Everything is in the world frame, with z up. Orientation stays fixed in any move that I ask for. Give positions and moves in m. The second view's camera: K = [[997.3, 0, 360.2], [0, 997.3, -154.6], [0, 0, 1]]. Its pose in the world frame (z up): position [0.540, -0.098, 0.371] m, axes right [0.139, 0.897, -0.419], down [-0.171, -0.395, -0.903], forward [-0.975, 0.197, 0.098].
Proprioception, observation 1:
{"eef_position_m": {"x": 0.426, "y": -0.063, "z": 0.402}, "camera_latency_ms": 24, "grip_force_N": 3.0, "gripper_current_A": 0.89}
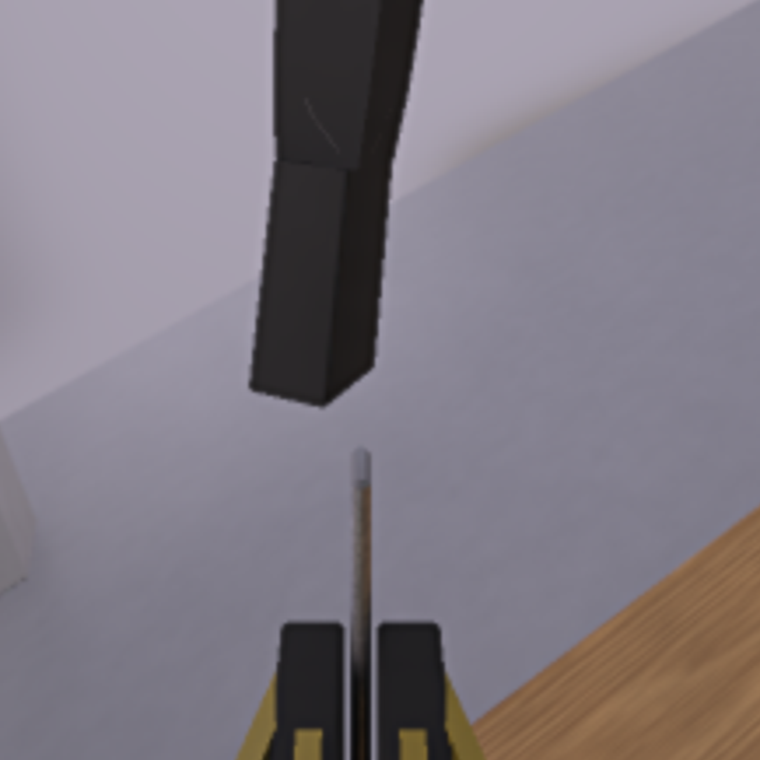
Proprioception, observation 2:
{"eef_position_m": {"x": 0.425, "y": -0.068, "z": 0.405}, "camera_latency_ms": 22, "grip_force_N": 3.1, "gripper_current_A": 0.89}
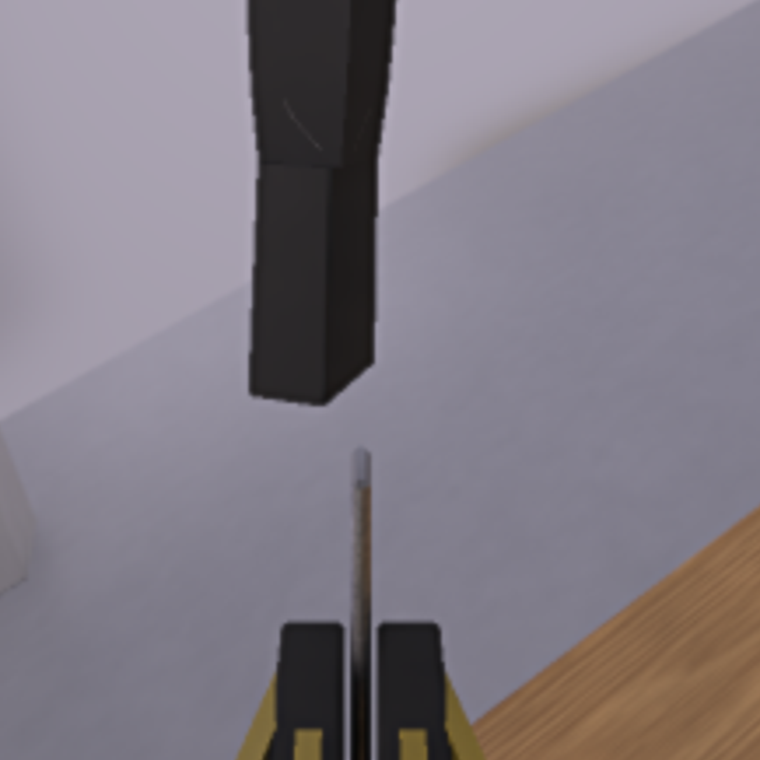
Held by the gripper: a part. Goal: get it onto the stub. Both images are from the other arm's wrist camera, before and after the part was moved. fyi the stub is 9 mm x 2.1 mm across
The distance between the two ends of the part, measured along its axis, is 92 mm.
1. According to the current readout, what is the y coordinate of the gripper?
-0.068

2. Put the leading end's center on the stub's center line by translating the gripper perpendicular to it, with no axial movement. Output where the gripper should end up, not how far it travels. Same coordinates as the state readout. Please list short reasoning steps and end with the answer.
Now at {"x": 0.425, "y": -0.068, "z": 0.405}
Move by {"x": 0.002, "y": 0.004, "z": -0.002}
x: 0.425 + 0.002 = 0.427
y: -0.068 + 0.004 = -0.064
z: 0.405 - 0.002 = 0.403
Answer: {"x": 0.427, "y": -0.064, "z": 0.403}

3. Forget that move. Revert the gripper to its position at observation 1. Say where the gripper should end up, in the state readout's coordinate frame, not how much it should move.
{"x": 0.426, "y": -0.063, "z": 0.402}
